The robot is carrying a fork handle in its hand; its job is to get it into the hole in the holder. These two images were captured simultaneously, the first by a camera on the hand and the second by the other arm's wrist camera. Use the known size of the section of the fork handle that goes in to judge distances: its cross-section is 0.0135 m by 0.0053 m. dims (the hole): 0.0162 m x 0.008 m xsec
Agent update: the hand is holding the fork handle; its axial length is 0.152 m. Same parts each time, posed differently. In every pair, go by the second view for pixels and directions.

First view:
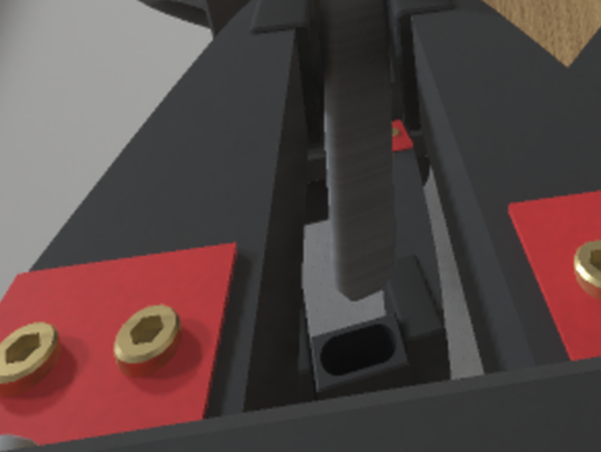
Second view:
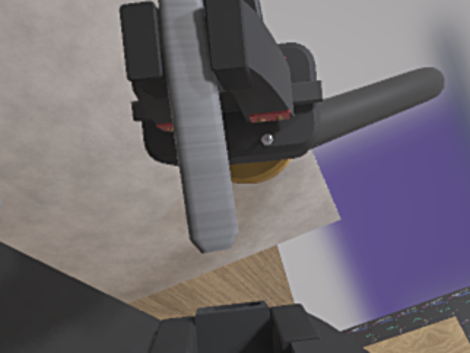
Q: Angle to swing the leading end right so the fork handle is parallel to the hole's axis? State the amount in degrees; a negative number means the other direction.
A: -3

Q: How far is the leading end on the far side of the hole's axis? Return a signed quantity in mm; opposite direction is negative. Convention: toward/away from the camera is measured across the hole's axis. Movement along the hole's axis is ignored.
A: 0.3

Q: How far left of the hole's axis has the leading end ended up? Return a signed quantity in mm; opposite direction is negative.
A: 2.6

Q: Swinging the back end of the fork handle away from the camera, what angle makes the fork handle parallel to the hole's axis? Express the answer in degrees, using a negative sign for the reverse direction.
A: 3

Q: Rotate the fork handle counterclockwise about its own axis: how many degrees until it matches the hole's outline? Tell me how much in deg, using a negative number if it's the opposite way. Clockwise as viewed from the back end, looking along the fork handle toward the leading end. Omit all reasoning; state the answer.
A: -11

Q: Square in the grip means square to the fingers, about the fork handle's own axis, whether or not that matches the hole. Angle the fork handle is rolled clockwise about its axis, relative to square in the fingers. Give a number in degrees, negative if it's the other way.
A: -20

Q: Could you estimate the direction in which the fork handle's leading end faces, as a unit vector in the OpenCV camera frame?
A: [0.14, 0.99, -0.01]

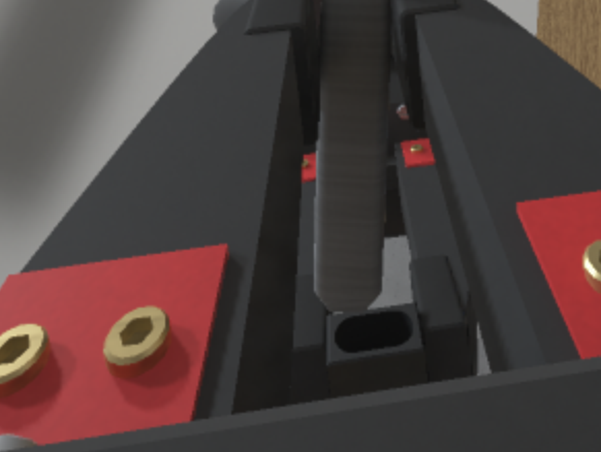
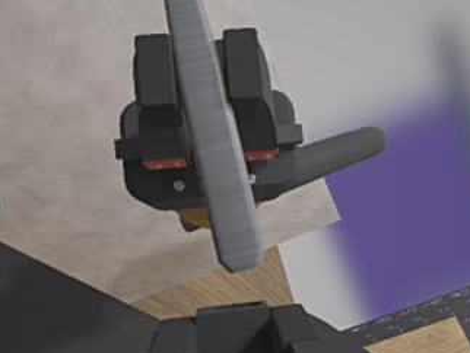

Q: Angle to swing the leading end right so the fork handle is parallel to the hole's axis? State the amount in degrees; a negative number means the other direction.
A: -7

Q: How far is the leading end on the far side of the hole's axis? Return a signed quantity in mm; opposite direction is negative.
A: 2.5

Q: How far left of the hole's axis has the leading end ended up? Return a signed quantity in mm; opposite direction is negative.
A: -4.6

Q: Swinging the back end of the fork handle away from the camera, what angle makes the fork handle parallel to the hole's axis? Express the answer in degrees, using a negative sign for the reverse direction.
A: 0

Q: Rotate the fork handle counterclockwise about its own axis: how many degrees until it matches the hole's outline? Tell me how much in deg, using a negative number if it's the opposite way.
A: 4

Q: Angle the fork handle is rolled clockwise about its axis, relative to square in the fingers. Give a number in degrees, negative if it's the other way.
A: 4

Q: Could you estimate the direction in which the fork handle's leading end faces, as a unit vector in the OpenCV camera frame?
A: [0.23, 0.97, -0.05]

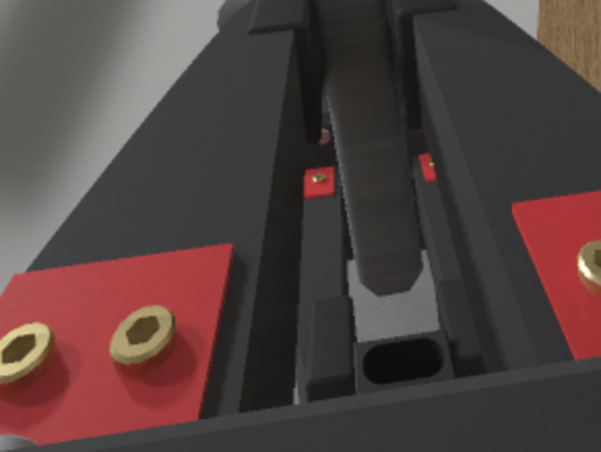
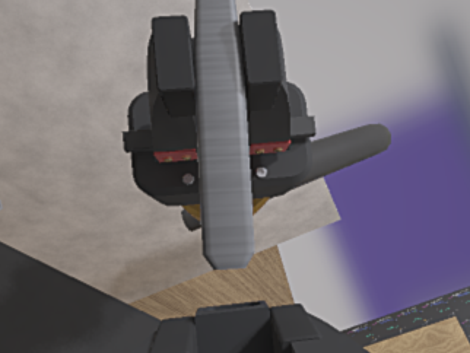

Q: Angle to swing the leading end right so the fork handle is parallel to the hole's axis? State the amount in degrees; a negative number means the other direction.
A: 3

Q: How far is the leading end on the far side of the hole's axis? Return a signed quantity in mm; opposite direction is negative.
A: -6.1

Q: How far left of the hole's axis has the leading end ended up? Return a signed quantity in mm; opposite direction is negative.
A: -0.5

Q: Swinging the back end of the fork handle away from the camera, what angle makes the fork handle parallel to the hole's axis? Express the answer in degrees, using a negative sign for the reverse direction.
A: -3

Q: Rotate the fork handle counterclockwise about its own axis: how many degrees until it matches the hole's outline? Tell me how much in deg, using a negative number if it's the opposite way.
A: 0

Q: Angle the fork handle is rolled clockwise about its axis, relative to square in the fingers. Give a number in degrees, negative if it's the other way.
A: 0

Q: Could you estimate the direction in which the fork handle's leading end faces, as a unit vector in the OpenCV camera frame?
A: [0.06, 0.99, -0.12]

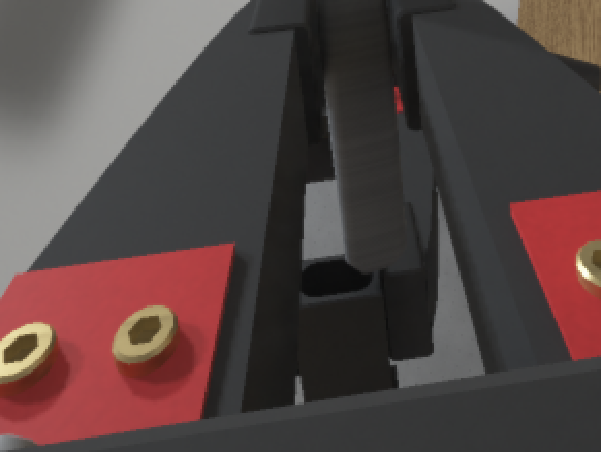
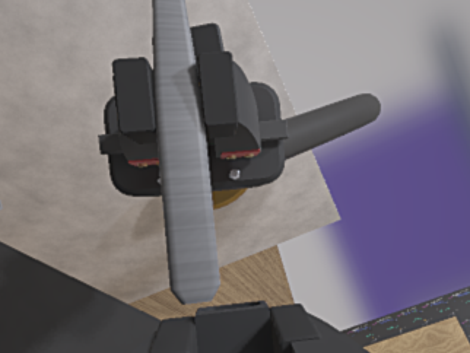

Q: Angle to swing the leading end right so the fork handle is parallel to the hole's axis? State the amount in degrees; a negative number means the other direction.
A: 0

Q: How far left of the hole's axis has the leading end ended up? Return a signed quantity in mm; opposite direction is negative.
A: 9.1

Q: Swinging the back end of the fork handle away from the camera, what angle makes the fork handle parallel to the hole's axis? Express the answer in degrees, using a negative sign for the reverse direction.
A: -3

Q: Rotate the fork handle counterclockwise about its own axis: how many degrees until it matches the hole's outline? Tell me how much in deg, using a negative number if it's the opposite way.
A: -9

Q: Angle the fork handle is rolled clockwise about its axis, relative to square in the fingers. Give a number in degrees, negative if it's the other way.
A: -9

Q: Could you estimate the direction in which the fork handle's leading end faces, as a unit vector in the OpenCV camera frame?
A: [0.11, 0.99, -0.12]

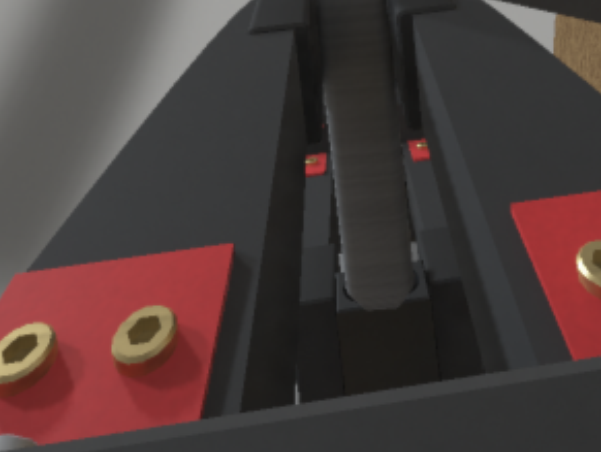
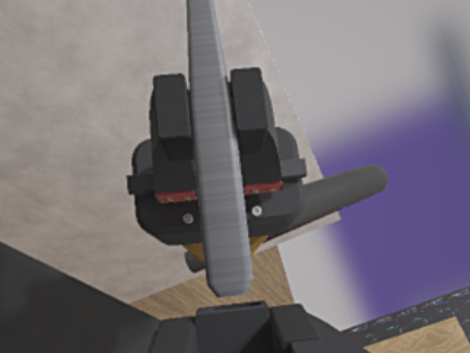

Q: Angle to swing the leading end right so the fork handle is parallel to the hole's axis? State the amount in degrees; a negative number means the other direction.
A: 0

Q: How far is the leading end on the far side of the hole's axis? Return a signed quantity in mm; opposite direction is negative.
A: 7.2

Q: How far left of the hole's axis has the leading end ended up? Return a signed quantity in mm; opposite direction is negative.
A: -0.2

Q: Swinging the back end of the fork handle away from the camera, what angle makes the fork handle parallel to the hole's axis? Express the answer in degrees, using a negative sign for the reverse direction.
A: -6

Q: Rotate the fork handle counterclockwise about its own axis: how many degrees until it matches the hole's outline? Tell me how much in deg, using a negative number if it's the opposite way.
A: 4

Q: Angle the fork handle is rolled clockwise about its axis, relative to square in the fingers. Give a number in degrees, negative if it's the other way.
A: 4

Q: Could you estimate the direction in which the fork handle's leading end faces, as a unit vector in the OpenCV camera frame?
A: [0.12, 0.98, -0.16]

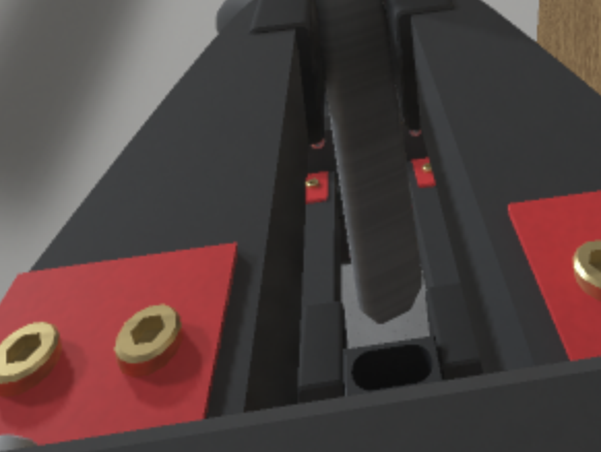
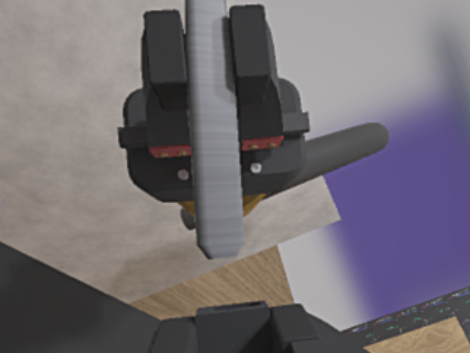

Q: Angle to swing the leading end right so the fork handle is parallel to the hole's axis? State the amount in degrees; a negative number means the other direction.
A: 2

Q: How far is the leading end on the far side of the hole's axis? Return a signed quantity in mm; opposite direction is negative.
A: 1.0

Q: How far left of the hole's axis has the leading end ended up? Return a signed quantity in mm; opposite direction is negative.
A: 1.3

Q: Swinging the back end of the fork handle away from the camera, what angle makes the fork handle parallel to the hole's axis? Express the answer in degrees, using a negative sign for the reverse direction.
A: 3

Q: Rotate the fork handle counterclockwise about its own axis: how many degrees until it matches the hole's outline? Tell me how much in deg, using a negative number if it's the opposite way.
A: -20

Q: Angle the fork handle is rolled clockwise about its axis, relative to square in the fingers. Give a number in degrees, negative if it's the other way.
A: -20

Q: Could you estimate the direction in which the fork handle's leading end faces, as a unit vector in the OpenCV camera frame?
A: [0.06, 1.00, -0.02]
